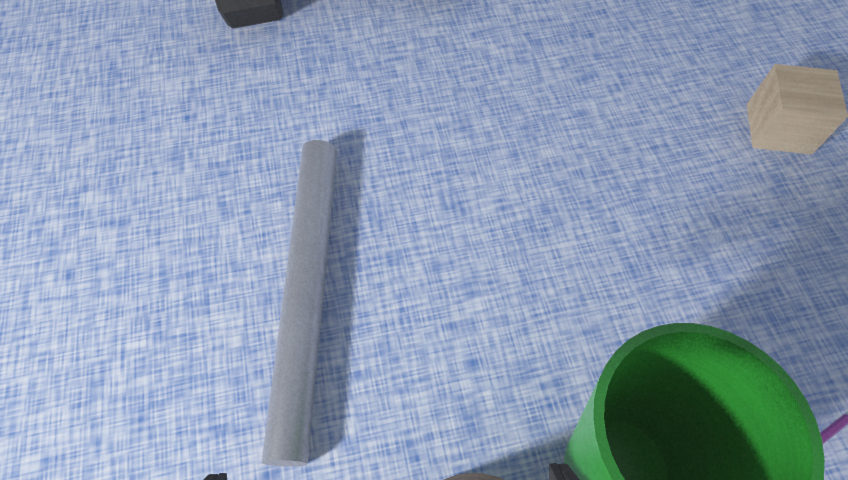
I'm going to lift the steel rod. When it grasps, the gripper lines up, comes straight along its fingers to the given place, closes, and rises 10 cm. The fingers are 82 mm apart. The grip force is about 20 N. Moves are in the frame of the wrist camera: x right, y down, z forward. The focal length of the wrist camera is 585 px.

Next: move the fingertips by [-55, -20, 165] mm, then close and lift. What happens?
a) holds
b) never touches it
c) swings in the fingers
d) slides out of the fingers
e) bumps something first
a

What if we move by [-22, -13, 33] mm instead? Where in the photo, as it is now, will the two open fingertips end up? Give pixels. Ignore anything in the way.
[192, 393] and [454, 386]
